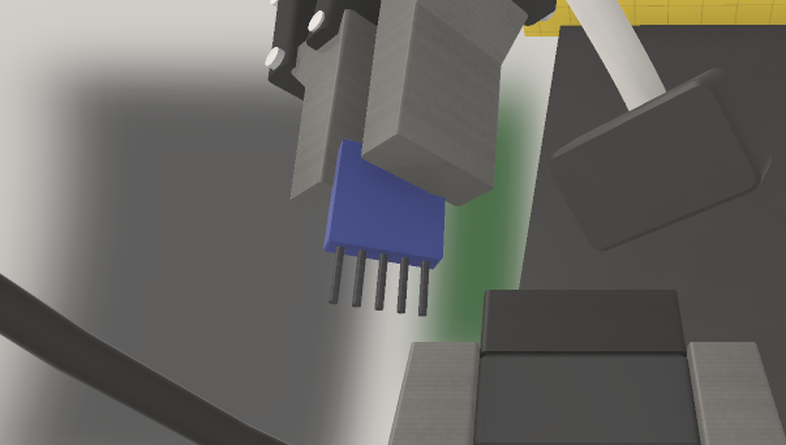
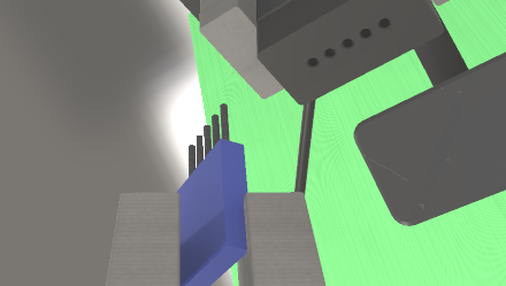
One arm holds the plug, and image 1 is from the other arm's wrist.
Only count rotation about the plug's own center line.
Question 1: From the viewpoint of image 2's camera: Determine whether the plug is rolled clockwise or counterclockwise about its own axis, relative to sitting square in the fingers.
clockwise

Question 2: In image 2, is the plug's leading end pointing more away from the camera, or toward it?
away

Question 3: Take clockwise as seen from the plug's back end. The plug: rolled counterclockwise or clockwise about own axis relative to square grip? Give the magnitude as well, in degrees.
clockwise, 24°

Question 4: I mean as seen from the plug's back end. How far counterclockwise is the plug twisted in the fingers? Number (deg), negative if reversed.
-24

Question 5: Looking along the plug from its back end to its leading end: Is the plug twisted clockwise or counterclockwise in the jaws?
clockwise
